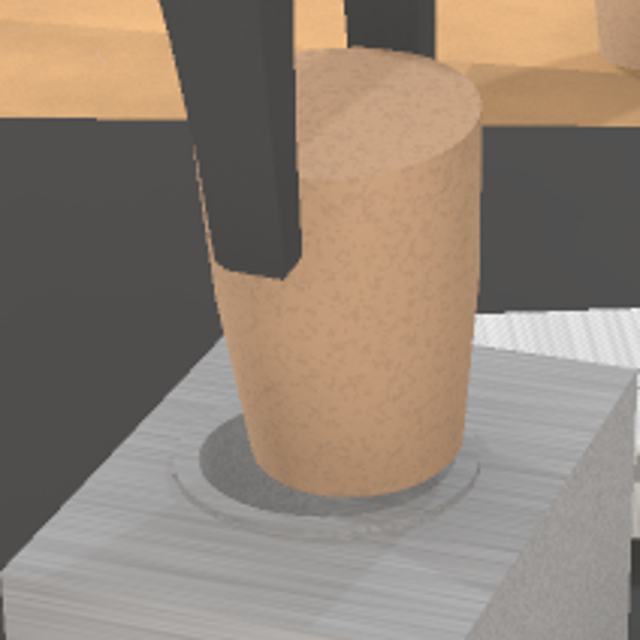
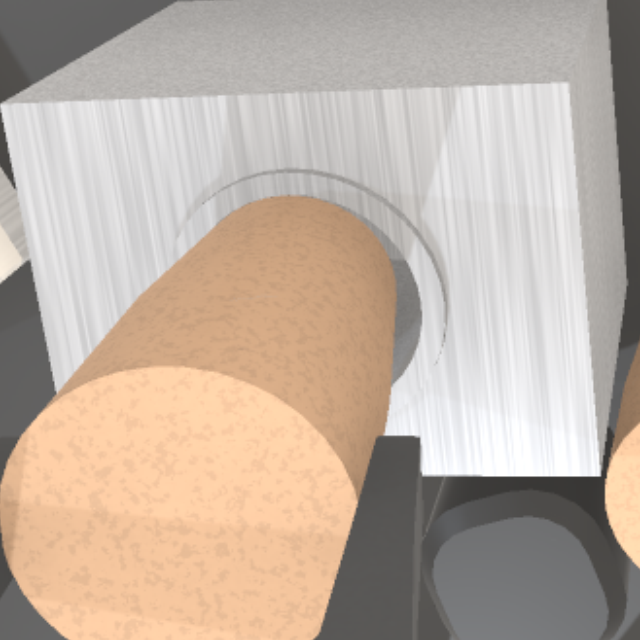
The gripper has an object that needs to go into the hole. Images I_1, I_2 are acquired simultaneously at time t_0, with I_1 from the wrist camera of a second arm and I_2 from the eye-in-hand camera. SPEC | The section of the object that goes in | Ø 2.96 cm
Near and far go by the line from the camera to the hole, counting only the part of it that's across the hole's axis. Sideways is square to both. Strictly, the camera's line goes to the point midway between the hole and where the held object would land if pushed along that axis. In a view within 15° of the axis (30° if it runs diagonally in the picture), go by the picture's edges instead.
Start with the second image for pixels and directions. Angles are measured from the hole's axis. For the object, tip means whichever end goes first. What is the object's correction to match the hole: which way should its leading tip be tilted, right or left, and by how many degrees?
Right, 5 degrees

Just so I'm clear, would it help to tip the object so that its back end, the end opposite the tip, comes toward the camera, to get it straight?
No

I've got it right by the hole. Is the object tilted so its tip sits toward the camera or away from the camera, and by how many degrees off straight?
Tip away from the camera, 3°

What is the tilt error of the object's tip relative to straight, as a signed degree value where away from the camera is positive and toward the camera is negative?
+3°

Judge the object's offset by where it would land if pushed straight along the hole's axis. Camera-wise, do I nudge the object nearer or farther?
farther

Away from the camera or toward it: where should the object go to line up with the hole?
Away from it
